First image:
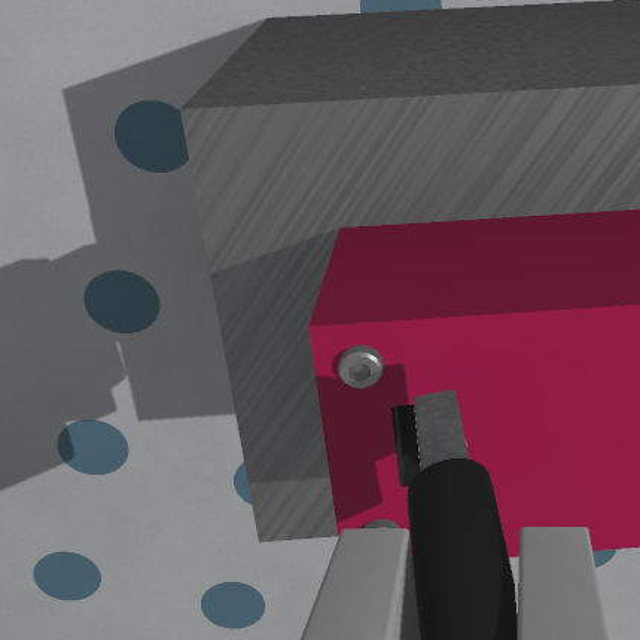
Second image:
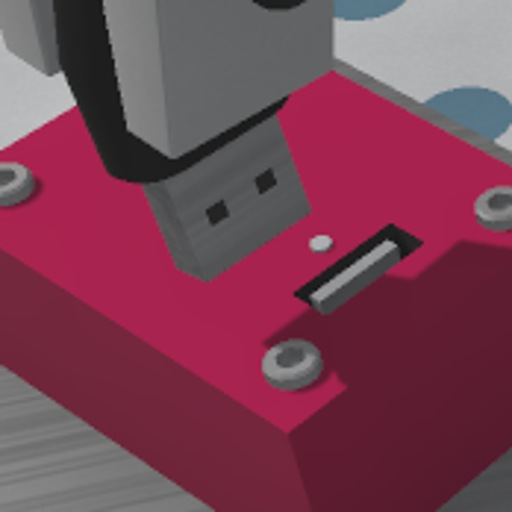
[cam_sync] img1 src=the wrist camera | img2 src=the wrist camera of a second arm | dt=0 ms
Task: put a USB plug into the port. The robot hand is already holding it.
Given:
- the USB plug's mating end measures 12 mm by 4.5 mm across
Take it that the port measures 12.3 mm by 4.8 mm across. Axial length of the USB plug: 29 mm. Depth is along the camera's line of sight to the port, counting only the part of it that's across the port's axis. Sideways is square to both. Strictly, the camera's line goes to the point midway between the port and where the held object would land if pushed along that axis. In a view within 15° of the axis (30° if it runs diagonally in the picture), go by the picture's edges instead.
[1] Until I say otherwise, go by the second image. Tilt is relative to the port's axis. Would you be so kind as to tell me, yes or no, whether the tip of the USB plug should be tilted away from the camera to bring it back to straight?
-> Yes
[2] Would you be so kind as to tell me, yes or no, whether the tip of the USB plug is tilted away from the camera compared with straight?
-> No
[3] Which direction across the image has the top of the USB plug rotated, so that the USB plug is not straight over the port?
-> Left
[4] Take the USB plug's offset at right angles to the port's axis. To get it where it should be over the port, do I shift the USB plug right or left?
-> right
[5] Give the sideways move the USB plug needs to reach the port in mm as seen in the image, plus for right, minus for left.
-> +8.9 mm
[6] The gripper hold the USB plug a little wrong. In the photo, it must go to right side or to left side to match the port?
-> Right side
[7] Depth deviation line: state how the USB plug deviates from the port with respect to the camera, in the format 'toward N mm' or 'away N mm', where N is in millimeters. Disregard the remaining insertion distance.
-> toward 1.1 mm
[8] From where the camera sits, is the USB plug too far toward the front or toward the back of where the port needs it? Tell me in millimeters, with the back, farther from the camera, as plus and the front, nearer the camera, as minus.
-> -1.1 mm
